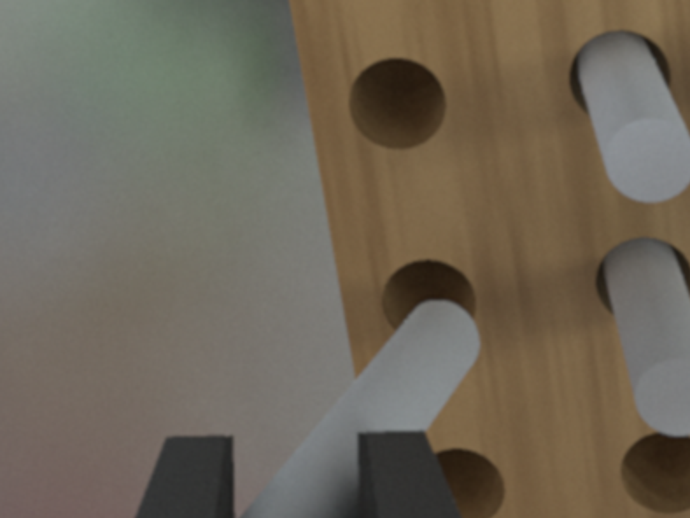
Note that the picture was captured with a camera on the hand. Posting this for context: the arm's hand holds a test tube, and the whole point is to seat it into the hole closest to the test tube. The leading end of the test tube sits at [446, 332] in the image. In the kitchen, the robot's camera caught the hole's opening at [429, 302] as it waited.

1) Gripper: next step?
Tilt the test tube's rear end 21 deg right, pivoting on its leading end. Shift the test tube 2.3 mm left. Then guide it straight in.
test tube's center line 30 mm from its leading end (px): [341, 468]
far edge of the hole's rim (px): [428, 345]
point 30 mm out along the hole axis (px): [424, 442]
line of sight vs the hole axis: 30 deg
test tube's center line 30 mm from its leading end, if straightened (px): [445, 488]
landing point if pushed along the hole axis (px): [446, 297]
